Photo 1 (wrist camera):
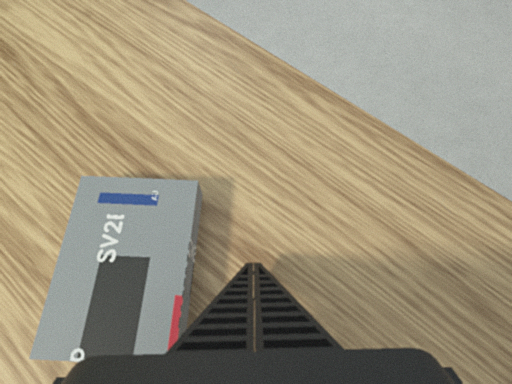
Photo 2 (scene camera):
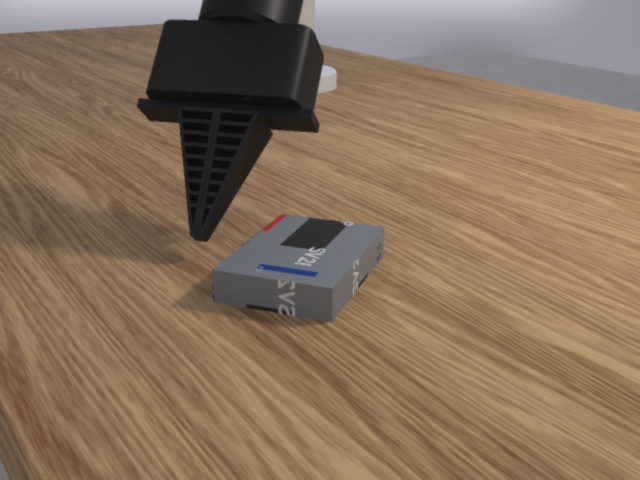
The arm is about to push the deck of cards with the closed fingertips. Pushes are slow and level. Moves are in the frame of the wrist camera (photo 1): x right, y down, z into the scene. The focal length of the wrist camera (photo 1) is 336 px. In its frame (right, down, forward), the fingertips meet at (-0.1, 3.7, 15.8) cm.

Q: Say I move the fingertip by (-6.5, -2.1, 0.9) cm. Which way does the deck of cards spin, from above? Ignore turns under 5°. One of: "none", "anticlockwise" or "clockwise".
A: anticlockwise
